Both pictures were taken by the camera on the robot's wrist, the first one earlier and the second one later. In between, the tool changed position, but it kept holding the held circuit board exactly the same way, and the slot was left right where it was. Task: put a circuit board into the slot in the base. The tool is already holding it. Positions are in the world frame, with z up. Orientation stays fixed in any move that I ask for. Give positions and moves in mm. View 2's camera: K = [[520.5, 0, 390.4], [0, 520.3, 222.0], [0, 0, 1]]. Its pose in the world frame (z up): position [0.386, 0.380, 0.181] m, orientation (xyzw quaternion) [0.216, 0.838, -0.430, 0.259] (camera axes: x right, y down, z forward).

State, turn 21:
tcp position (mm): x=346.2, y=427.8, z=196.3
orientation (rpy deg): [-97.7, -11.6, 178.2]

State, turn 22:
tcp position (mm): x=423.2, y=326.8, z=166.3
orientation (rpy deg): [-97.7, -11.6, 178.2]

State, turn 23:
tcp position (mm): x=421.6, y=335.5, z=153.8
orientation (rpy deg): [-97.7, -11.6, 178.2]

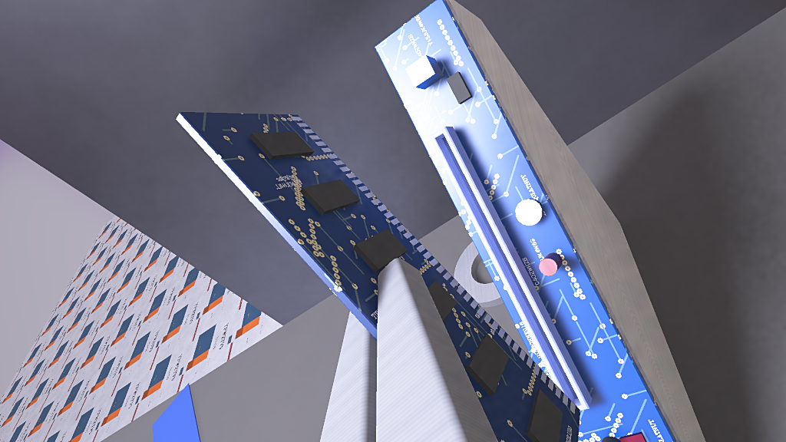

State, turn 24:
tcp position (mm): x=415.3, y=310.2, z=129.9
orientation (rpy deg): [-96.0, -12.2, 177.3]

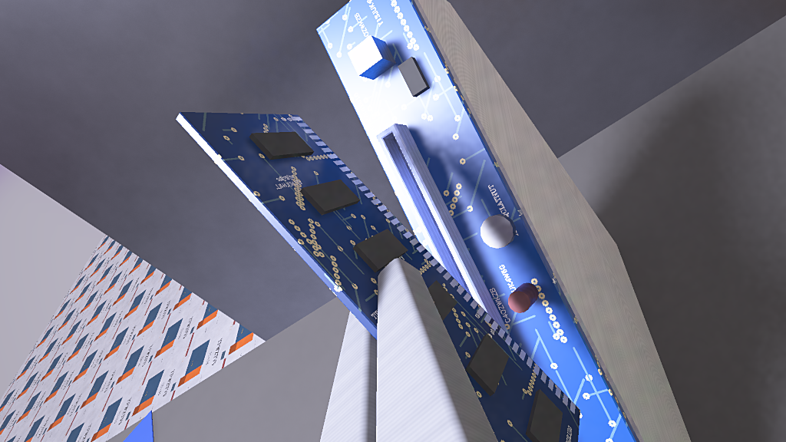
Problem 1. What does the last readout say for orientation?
[-96.0, -12.2, 177.3]
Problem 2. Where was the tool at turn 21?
x=346.2, y=427.8, z=196.3
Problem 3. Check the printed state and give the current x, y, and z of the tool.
x=415.3, y=310.2, z=129.9
